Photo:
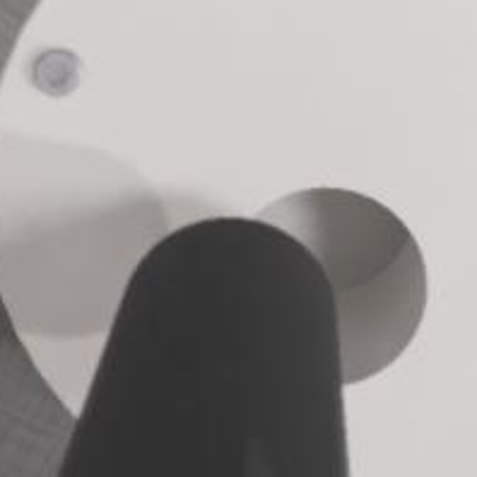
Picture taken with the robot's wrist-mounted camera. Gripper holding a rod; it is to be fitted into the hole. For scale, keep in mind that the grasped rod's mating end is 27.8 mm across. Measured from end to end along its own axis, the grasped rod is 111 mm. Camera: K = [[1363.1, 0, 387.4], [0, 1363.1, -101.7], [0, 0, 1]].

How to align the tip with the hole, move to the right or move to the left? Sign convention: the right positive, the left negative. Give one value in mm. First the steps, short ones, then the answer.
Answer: Tip at [228, 323], hole at [325, 288]
Gap along the axis ≈ 19.9 mm
Pushed straight in, it lands at [240, 270]
Its miss has a component of 86.3 px to the left
Scale that way ≈ 7.01 px/mm
Offset = 86.3 / 7.01 = 12.3 mm
Final answer: 12.3
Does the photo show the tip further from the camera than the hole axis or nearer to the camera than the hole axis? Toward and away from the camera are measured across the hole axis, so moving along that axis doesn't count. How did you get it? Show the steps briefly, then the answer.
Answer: Tip at [228, 323], hole at [325, 288]
Gap along the axis ≈ 19.9 mm
Pushed straight in, it lands at [240, 270]
Its miss has a component of 6.5 px nearer to the camera
Scale that way ≈ 6.87 px/mm
Offset = 6.5 / 6.87 = 0.9 mm
Final answer: nearer
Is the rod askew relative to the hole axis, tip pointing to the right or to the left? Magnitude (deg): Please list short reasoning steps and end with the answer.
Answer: Tip at [228, 323]
30 mm back along its center line: [214, 428]
If it were straight, that would be at [203, 430]
The difference has a component of 10.7 px to the right
At about 9.46 px/mm, that's 10.7 / 9.46 = 1.1 mm
Its rear end leans asin(1.1 / 30) = 2° that way, so its tip points to the left
Final answer: 2 deg left
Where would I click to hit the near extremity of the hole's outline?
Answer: [339, 188]
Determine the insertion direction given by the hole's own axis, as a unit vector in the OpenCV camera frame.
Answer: [-0.03, -0.07, 1.00]
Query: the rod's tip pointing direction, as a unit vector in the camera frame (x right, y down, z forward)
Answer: [-0.07, -0.06, 1.00]
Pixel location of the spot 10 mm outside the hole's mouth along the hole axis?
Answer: [324, 314]
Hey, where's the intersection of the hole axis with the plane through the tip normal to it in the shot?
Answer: [322, 342]
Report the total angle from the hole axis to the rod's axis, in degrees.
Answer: 2
